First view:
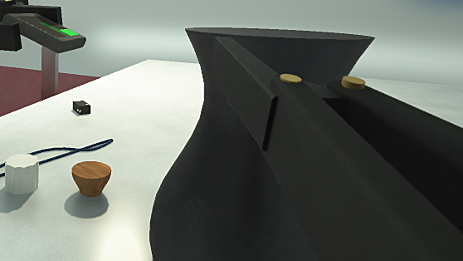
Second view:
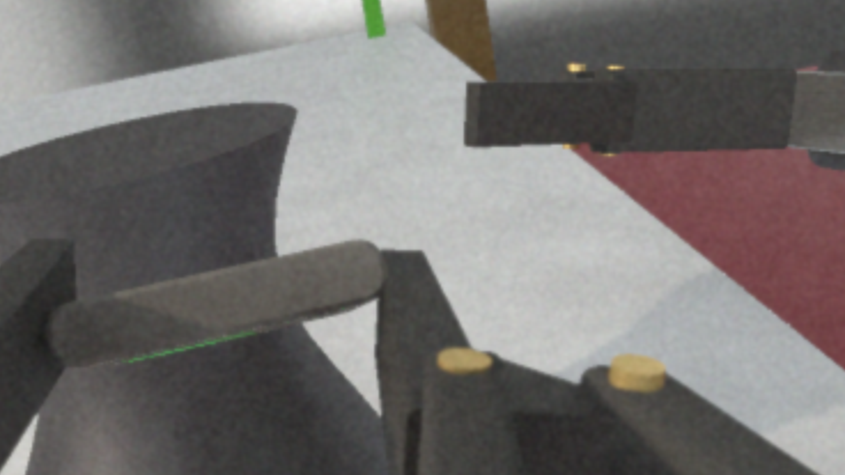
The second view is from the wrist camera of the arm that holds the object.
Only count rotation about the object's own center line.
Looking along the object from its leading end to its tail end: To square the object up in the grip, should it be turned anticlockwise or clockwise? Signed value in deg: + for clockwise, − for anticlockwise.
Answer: -15

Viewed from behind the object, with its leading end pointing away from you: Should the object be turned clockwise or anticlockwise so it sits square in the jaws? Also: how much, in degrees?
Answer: Clockwise, 15°

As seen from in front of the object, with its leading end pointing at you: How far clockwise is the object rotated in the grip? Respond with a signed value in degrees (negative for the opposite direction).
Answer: 15

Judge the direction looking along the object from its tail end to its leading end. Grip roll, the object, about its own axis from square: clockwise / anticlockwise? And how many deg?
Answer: Anticlockwise, 15°
